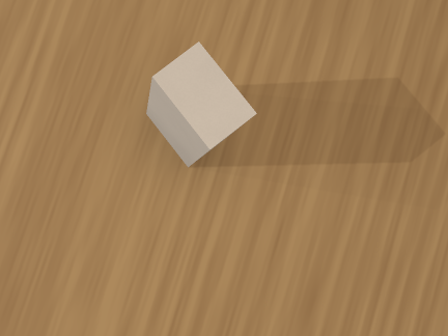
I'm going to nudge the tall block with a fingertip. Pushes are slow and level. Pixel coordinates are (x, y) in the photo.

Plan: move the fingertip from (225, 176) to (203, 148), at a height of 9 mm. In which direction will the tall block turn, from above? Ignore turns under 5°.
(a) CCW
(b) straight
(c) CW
b
